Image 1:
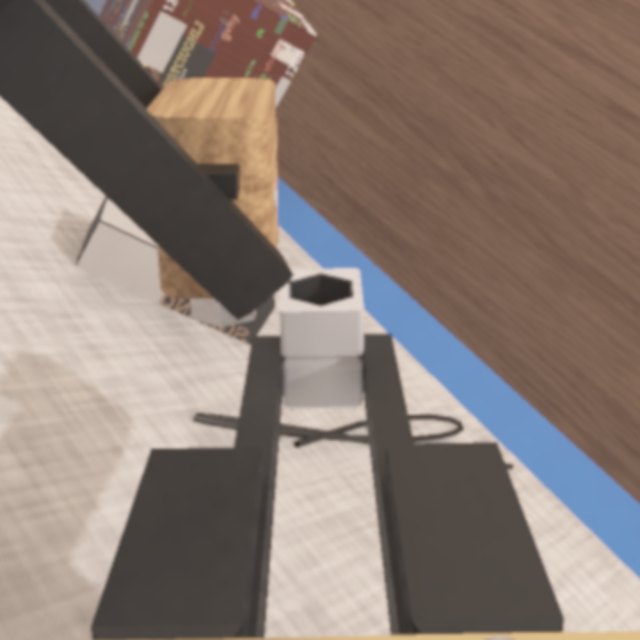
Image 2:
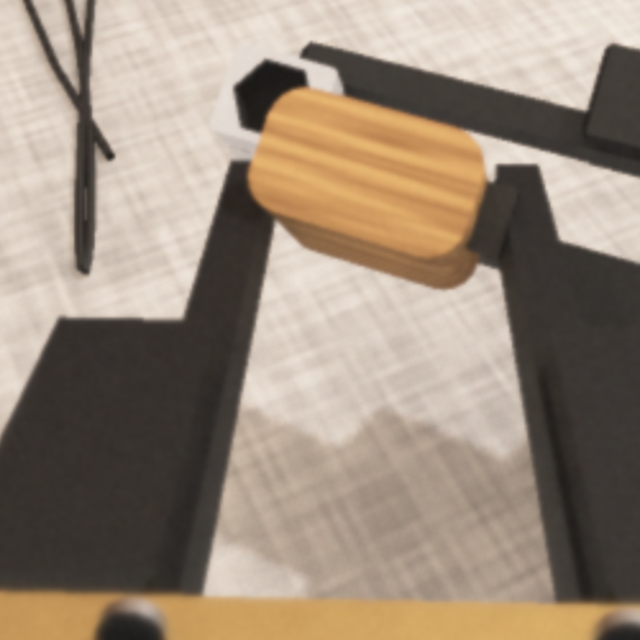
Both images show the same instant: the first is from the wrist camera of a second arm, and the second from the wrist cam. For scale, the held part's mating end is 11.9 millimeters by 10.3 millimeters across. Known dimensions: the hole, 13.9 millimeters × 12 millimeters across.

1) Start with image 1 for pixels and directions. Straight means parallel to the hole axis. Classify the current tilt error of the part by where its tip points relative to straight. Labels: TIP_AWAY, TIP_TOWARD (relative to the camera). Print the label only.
TIP_TOWARD
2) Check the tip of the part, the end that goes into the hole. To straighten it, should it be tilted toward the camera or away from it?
Away from it
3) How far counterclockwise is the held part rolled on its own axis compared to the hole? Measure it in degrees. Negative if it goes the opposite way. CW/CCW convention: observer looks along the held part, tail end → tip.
0
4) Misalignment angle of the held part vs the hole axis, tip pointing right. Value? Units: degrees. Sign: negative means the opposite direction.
-1
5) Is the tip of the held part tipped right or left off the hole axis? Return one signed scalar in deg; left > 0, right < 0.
1
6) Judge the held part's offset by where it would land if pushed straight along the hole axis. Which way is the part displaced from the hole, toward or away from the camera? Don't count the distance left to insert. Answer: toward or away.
toward
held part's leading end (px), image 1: (225, 312)
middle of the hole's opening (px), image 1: (321, 289)
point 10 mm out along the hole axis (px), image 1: (320, 243)
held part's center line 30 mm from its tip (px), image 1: (217, 133)
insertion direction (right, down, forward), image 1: [0.02, 0.89, 0.46]
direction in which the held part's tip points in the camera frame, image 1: [0.00, 0.92, 0.40]
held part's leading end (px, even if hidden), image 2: (396, 226)
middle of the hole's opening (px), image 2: (273, 98)
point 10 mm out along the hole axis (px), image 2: (263, 82)
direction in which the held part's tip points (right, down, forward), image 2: [0.14, 0.32, 0.94]
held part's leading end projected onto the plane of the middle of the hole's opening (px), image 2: (400, 237)
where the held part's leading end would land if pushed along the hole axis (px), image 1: (229, 365)
